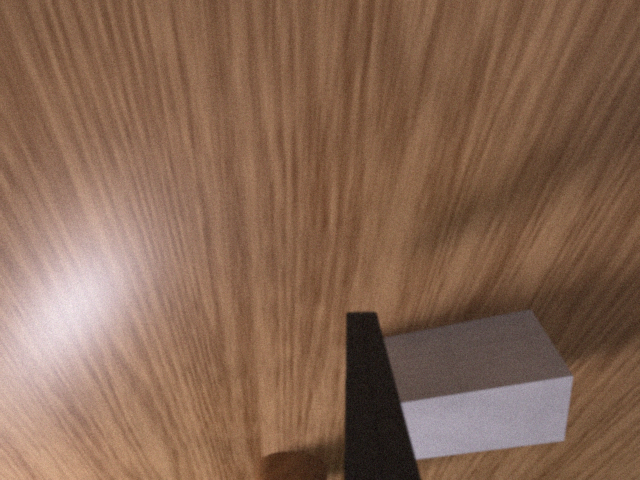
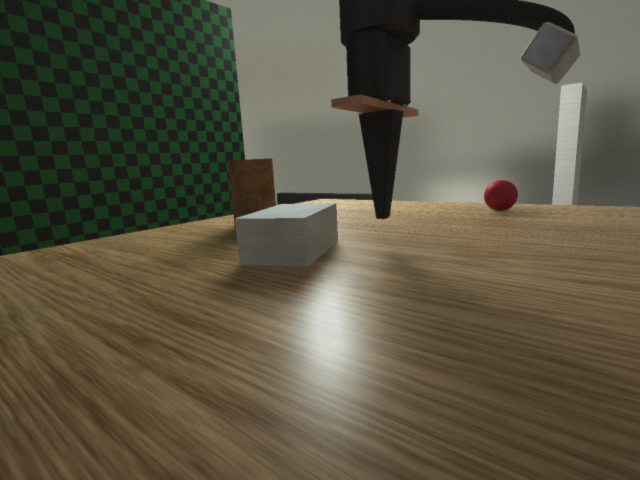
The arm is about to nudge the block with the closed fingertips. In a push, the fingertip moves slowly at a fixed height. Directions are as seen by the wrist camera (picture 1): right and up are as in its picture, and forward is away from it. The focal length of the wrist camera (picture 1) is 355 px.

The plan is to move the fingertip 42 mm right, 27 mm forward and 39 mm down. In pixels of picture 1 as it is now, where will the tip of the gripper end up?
(441, 386)

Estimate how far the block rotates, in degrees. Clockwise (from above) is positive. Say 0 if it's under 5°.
0

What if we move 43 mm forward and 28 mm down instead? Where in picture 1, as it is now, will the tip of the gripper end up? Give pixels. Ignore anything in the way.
(351, 352)

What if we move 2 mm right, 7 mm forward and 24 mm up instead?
(362, 257)

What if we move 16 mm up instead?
(359, 278)
